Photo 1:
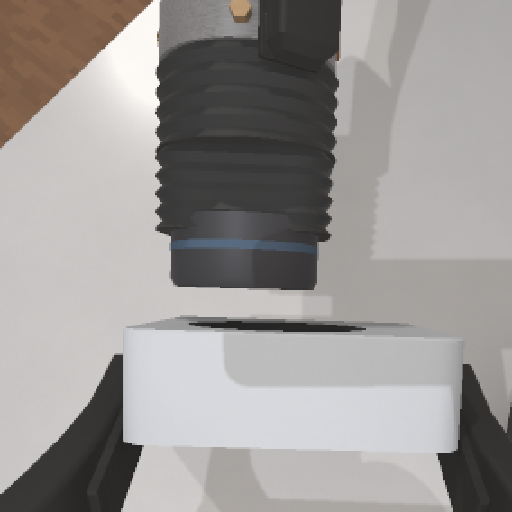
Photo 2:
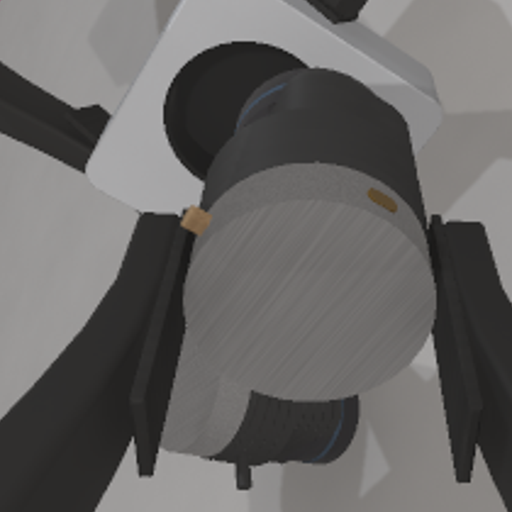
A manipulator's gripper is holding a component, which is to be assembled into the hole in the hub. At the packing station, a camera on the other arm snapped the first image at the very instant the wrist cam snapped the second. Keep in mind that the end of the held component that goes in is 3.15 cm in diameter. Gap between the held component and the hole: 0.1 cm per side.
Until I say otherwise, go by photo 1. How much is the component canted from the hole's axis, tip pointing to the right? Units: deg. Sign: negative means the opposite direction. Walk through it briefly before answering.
Tip at [244, 288]
50 mm back along its center line: [249, 47]
If it were straight, that would be at [249, 47]
The difference has a component of 0.4 px to the left
At about 4.81 px/mm, that's 0.4 / 4.81 = 0.1 mm
Its back end leans asin(0.1 / 50) = 0° that way
Final answer: 0
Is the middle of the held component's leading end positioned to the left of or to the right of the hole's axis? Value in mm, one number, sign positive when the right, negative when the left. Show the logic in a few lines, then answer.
Tip at [244, 288], hole at [277, 325]
Gap along the axis ≈ 7.4 mm
Pushed straight in, it lands at [243, 322]
Its miss has a component of 33.8 px to the left
Scale that way ≈ 4.77 px/mm
Offset = 33.8 / 4.77 = 7.1 mm
Final answer: -7.1
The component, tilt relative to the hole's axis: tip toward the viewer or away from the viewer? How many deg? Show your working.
If it were straight, the component would be seen about 90° from end-on
It's seen about 91° from end-on
Its back end leans 91 - 90 = 1° away from the viewer, so its tip points toward the viewer
Final answer: toward, 1°
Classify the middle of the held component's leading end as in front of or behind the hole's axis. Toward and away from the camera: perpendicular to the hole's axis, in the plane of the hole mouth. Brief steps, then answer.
Photo 1: tip at [244, 288], hole at [277, 325]
Photo 2: tip at [313, 138], hole at [248, 123]
Let g be the gap along the axis, d the offset away from photo 1's camera, and s the offset to the right in photo 1
s ≈ -7.1 mm
In photo 1 it looks 8.0 mm out along the axis: 1.0 g + 0.05 d = 8.0
In photo 2 it looks 13.4 mm across the axis (right is positive): 0.95 d - 0.32 s = 13.4
Solving: g = 7.4 mm, d = 11.7 mm
Final answer: behind
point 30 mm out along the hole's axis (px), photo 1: [281, 173]
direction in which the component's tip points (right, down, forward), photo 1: [-0.03, 0.99, 0.11]
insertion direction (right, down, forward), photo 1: [-0.03, 0.99, 0.11]
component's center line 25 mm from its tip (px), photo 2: [312, 201]
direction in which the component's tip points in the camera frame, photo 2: [-0.01, -0.53, 0.85]
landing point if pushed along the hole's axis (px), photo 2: [314, 122]
